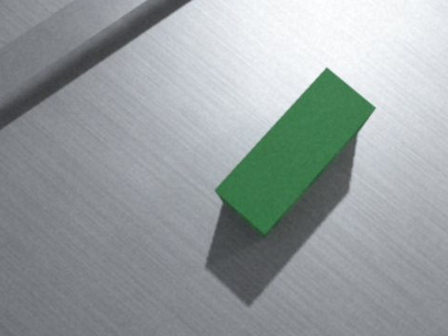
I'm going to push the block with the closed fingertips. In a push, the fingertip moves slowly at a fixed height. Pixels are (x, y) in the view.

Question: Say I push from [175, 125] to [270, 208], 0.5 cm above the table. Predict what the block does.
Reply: It slides, and turns counterclockwise by about 40° (seen from above).
